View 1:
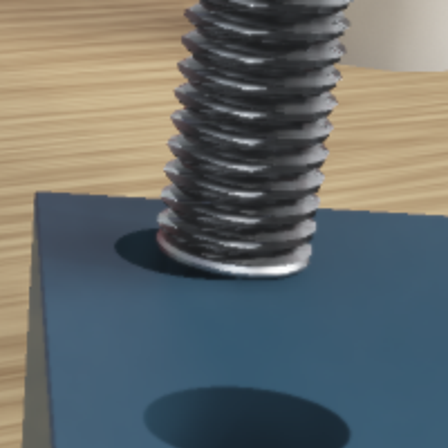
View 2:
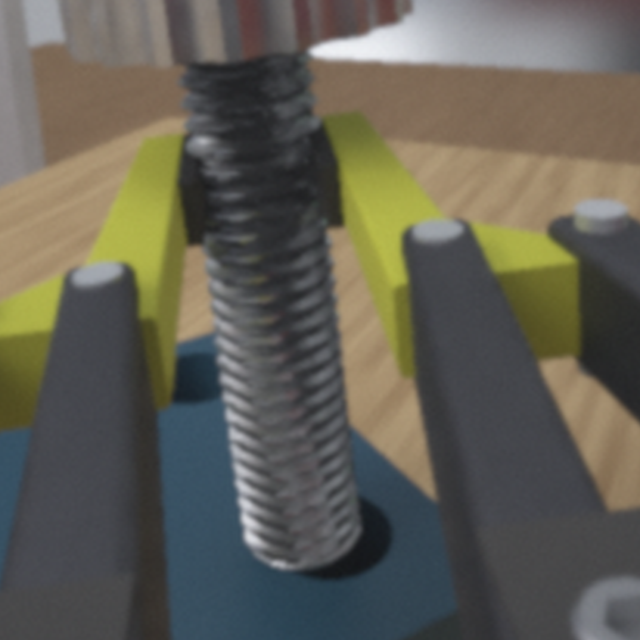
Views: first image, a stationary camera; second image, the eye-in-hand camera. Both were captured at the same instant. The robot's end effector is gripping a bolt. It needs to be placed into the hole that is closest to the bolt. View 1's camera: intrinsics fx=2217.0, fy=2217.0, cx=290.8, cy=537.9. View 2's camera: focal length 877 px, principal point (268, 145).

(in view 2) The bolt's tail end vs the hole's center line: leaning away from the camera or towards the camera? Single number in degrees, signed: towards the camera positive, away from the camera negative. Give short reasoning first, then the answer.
If it were straight, the bolt would be seen about 50° from end-on
It's seen about 50° from end-on
Its tail end leans 50 - 50 = 0°
=> 0
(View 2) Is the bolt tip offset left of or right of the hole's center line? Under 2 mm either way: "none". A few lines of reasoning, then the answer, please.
Tip at (302, 529), hole at (329, 532)
Gap along the axis ≈ 0.7 mm
Pushed straight in, it lands at (303, 533)
Its miss has a component of 26.4 px left
Scale that way ≈ 5.96 px/mm
Offset = 26.4 / 5.96 = 4.4 mm
=> left
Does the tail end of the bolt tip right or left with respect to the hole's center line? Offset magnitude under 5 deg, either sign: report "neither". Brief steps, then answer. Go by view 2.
Tip at (302, 529)
50 mm back along its center line: (268, 255)
If it were straight, that would be at (288, 253)
The difference has a component of 19.9 px left
At about 6.6 px/mm, that's 19.9 / 6.6 = 3.0 mm
Its tail end leans asin(3.0 / 50) = 3° that way, so its tip points right
=> neither
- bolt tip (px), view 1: (232, 254)
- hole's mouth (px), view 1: (199, 252)
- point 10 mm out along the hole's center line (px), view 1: (205, 174)
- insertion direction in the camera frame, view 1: [-0.10, 0.91, 0.41]
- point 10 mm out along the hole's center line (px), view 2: (327, 481)
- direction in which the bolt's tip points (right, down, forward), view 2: [0.11, 0.95, 0.29]
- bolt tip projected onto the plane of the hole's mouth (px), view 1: (231, 259)
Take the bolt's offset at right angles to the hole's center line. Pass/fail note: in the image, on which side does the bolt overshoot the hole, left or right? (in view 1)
Right
